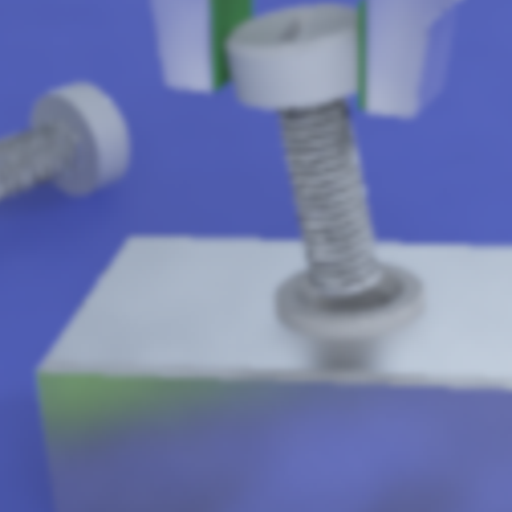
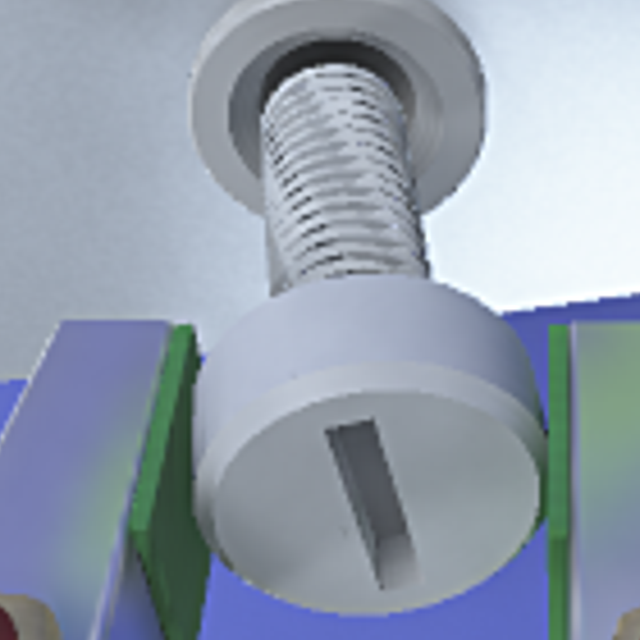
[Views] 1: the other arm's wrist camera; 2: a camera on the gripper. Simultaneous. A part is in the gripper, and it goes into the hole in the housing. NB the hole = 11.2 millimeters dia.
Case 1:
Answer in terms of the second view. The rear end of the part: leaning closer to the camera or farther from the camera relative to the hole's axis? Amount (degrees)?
closer, 2 degrees
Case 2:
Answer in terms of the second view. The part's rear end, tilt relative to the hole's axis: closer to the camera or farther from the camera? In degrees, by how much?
closer, 2 degrees
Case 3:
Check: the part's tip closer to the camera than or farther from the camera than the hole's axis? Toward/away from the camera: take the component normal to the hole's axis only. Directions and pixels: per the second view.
closer
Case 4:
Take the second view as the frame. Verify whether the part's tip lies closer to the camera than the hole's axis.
yes
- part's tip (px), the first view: [345, 280]
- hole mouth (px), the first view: [349, 290]
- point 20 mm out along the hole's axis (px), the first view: [340, 152]
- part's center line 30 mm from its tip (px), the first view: [305, 70]
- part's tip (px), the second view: [332, 122]
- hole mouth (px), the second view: [335, 121]
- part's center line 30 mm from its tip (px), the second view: [367, 429]
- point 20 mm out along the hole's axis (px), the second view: [318, 311]
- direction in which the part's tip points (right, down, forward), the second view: [-0.17, -0.62, 0.76]
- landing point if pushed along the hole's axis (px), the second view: [334, 106]
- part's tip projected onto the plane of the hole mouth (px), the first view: [346, 293]
